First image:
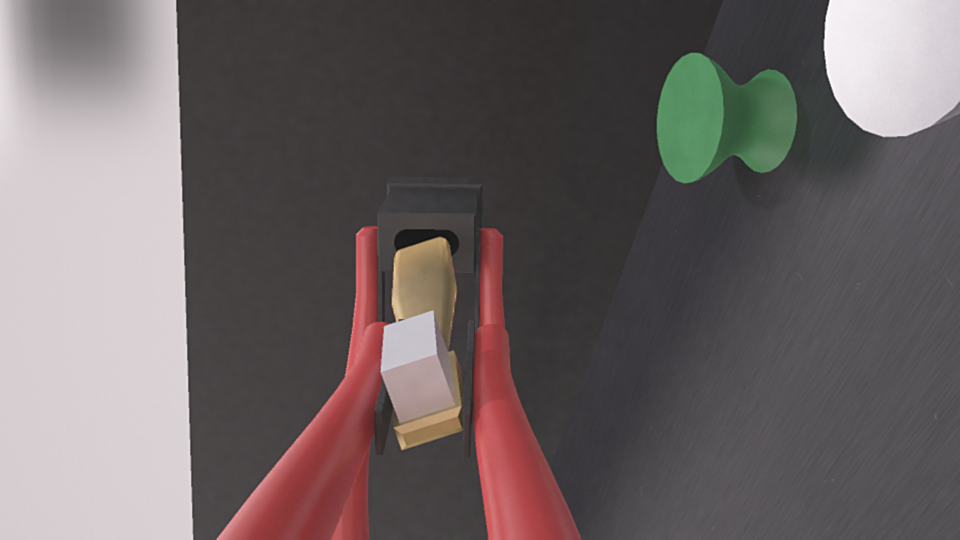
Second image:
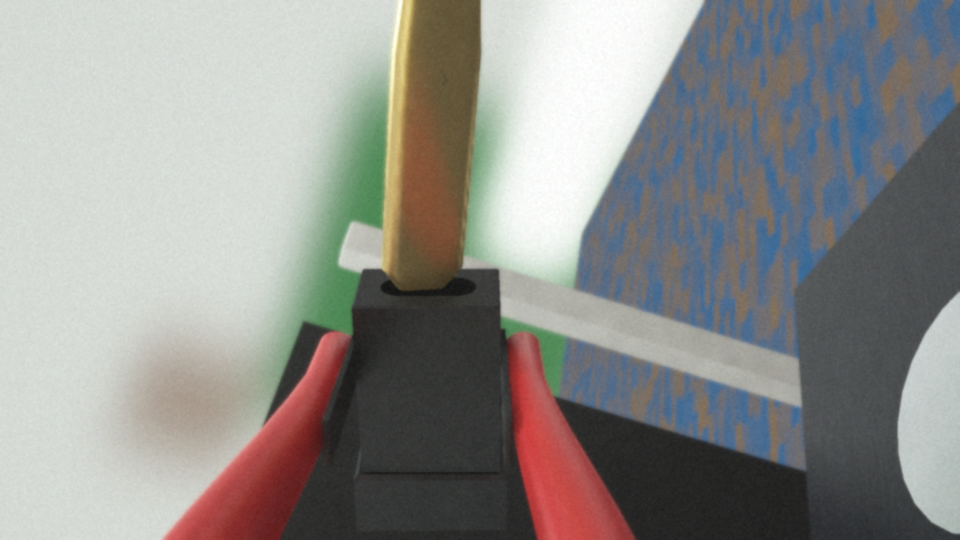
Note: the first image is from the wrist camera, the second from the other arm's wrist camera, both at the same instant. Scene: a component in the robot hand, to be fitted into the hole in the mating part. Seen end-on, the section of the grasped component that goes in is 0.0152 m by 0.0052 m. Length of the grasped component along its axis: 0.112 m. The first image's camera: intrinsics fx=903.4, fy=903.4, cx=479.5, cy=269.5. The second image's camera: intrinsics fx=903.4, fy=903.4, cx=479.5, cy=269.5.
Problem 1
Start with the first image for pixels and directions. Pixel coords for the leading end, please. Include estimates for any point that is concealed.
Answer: (421, 248)

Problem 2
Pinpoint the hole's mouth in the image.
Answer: (426, 243)

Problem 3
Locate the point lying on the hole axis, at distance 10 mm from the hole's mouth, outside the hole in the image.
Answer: (423, 252)

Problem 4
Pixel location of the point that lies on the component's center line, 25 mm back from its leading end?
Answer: (423, 274)

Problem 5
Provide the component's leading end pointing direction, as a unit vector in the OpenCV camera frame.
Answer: [-0.08, -0.27, 0.96]

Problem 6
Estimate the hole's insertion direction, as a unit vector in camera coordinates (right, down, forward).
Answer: [0.01, -0.27, 0.96]

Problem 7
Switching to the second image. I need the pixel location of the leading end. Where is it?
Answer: (421, 285)

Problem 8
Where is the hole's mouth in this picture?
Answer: (428, 286)

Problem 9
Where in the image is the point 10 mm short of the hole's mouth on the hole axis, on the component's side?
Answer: (427, 236)

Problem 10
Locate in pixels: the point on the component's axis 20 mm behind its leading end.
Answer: (428, 183)

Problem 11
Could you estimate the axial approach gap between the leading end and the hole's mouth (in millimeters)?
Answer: 0.9

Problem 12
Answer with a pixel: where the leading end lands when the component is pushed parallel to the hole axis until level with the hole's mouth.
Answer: (421, 289)

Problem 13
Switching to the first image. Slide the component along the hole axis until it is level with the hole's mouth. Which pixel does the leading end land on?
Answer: (422, 248)

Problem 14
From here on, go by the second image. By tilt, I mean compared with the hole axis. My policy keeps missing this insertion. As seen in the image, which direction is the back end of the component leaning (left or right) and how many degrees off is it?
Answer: Right, 5 degrees

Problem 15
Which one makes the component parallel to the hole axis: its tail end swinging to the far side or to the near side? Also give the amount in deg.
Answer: 1° to the far side

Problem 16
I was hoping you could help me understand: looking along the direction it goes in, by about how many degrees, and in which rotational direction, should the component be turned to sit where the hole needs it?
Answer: 18° clockwise

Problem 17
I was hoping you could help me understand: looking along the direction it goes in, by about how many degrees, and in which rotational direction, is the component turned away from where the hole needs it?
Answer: 18° counterclockwise

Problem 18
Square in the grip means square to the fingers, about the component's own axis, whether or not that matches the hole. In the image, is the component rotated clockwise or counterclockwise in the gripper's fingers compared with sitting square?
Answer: counterclockwise

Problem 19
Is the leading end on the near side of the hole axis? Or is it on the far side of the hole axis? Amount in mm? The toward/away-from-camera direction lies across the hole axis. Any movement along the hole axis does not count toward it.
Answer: 1.3 mm to the near side

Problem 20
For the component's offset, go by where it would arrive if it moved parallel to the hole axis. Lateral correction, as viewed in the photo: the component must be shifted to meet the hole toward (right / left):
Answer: Right

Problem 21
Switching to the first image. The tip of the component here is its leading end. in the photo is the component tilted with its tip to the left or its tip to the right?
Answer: left

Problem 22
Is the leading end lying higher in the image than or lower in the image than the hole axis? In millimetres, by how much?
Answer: 1.4 mm lower

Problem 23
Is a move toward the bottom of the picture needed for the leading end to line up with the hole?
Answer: No
